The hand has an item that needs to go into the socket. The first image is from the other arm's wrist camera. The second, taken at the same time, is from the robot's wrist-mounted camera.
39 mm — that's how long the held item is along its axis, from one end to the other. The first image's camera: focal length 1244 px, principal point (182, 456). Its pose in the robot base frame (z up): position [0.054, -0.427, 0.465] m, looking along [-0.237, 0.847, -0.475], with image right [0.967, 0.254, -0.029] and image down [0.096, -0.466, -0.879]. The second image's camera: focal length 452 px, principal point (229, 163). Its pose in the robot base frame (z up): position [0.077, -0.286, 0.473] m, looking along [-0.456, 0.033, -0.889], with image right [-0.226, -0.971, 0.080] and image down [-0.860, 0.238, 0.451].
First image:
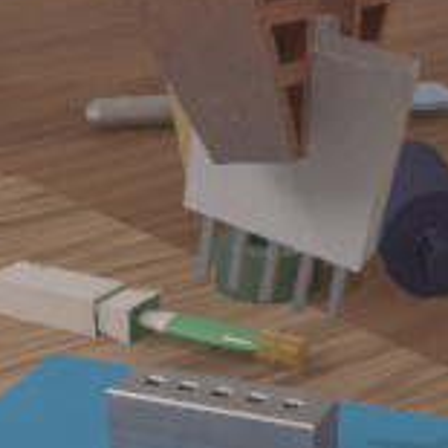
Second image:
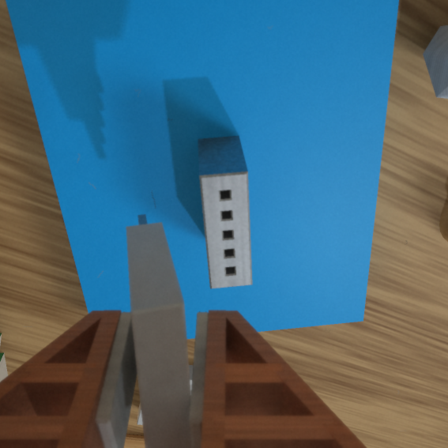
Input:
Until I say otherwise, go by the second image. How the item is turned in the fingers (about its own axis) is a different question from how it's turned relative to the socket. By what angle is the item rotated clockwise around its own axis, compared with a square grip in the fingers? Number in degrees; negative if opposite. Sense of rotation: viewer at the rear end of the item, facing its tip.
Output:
-2
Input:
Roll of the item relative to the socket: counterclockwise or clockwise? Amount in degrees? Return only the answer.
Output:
Clockwise, 3 degrees
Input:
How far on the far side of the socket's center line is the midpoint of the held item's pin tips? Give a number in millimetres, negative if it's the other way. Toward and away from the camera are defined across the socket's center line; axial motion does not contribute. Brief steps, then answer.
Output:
The second image: tip at (146, 265), socket at (227, 235)
The first image: tip at (265, 298), socket at (220, 392)
Let g be the gap along the axis, d the offset away from the second image's camera, and s the offset to the right in the second image
s ≈ -17.1 mm
In the second image it looks 3.8 mm out along the axis: 0.59 g + 0.8 d + 0.12 s = 3.8
In the first image it looks 13.4 mm out along the axis: 0.9 g + 0.21 d - 0.38 s = 13.4
Solving: g = 7.2 mm, d = 2.0 mm
=> 2.0
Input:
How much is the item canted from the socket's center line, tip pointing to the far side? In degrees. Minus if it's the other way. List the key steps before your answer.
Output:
If it were straight, the item would be seen about 40° from end-on
It's seen about 25° from end-on
Its rear end leans 40 - 25 = 15° to the near side, so its tip points to the far side
=> 15
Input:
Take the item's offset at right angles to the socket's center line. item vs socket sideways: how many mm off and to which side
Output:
17.1 mm, left
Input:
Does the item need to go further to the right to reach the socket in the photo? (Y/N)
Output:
Y
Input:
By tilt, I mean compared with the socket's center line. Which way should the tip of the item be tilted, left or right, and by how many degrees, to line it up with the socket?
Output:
Right, 9 degrees
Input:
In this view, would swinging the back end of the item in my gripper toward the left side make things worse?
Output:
No
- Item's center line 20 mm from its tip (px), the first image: (287, 176)
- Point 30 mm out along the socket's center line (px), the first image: (217, 174)
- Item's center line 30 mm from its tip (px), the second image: (159, 357)
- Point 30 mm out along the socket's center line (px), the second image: (242, 345)
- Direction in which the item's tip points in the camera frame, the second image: [-0.24, -0.22, 0.95]
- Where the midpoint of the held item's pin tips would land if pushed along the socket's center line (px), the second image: (149, 243)
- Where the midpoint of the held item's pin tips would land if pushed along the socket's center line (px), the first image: (265, 344)
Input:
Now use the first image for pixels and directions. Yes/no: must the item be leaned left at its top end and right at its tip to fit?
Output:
yes
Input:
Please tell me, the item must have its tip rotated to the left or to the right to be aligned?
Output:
To the right.
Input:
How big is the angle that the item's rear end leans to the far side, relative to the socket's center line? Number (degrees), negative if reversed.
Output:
-14
